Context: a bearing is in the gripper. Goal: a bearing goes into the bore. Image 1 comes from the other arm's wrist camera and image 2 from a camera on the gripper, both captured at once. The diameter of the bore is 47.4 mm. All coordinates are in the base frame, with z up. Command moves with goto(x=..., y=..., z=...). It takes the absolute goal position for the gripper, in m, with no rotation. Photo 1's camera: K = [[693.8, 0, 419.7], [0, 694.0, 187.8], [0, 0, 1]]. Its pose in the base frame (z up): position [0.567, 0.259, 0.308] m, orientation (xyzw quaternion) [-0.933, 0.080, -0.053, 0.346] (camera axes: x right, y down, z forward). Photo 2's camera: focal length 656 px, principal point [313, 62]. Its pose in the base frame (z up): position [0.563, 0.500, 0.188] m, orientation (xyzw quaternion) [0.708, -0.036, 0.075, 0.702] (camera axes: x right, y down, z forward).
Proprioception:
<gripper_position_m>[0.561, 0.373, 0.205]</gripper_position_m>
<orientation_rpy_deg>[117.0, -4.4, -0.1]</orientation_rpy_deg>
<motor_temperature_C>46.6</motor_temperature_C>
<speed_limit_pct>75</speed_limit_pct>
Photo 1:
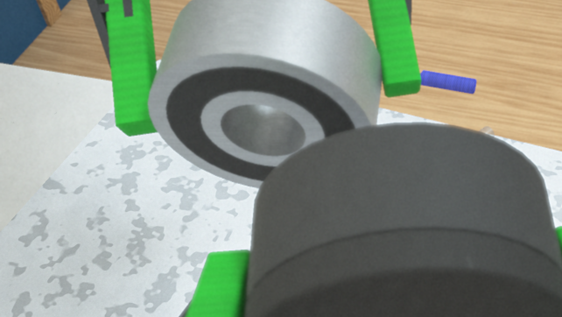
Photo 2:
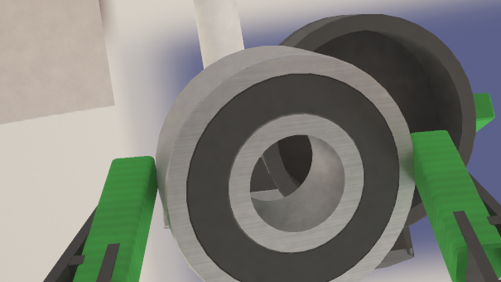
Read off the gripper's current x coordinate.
0.561 m
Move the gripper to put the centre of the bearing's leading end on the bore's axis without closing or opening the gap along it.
goto(x=0.588, y=0.370, z=0.207)
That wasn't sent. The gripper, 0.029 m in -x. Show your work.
Now at [0.561, 0.373, 0.205]
Move by [-0.029, 0.000, 0.000]
x: 0.561 - 0.029 = 0.532
y: 0.373 + 0.000 = 0.373
z: 0.205 + 0.000 = 0.205
So: goto(x=0.532, y=0.373, z=0.205)
